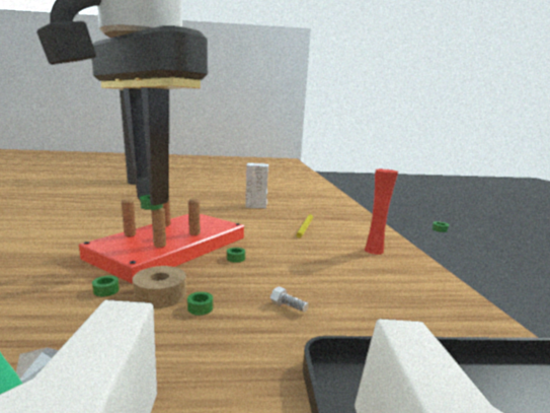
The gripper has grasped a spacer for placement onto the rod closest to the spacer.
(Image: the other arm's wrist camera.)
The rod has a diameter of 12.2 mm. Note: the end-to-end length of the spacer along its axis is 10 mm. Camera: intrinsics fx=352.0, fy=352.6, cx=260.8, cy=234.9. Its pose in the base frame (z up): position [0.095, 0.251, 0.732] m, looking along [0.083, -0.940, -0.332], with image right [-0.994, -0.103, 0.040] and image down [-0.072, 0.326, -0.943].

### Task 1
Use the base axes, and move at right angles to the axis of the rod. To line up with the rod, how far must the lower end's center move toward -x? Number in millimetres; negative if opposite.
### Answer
3.7
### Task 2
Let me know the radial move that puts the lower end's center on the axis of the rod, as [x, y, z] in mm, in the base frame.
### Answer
[-3.7, -4.8, 0.0]
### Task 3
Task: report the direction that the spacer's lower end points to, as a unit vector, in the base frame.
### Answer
[0.00, 0.00, -1.00]
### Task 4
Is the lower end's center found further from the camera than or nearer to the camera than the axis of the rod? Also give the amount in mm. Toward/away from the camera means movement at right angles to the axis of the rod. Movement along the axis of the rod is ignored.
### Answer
Hard to tell from this view: probably between 14.0 mm nearer and 1.0 mm further. I'd look again from closer, or from another side.
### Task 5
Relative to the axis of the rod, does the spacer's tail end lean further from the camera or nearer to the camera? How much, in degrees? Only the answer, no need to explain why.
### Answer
0 degrees
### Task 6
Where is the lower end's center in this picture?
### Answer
[151, 207]
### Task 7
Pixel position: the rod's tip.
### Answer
[157, 207]
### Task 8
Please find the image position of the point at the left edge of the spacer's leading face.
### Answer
[140, 207]
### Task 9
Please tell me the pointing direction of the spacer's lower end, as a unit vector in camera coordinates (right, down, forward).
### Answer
[-0.04, 0.94, 0.33]
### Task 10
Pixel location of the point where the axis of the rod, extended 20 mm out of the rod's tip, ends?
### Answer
[156, 186]
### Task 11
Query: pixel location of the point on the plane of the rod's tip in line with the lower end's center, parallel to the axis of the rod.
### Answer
[151, 208]
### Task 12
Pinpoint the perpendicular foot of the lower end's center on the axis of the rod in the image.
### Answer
[157, 206]
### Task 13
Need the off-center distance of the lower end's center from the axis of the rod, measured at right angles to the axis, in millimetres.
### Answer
6.1 mm
